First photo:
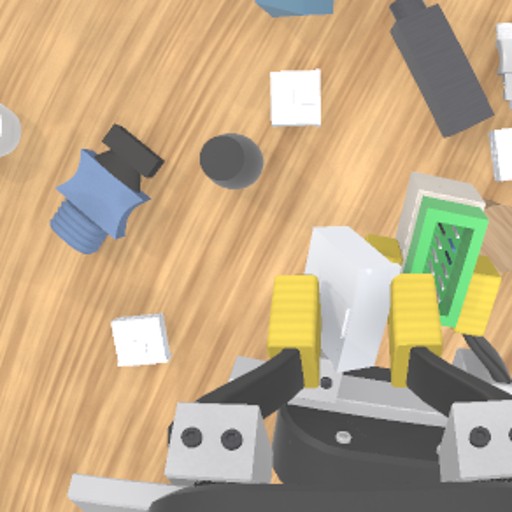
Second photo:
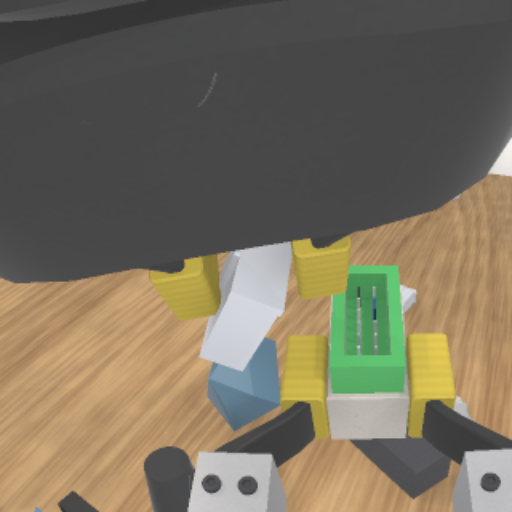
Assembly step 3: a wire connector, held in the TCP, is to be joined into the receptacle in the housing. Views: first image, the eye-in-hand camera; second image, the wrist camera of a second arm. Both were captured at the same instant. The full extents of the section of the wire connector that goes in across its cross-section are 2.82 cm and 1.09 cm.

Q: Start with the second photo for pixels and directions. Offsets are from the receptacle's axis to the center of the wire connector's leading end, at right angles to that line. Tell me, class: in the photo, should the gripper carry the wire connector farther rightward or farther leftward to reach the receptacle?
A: It should carry it farther rightward.

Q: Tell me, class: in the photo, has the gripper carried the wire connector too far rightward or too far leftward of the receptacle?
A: It has carried it too far leftward.

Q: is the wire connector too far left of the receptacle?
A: yes

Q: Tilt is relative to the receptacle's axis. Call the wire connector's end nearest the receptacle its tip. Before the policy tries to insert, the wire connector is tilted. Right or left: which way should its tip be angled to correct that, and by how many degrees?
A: Right, 29 degrees

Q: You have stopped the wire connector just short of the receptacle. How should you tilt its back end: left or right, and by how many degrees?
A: Left, 29°

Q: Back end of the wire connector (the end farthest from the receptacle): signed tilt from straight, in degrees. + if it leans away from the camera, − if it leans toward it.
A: -7°

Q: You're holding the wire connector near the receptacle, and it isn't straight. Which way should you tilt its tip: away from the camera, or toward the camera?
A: toward

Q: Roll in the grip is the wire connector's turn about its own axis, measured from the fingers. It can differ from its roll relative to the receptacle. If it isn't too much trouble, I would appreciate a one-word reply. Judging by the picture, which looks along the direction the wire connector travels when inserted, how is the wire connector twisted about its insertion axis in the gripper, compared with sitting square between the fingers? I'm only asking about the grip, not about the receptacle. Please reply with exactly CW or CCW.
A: CW

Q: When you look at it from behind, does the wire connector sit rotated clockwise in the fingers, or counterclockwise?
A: clockwise
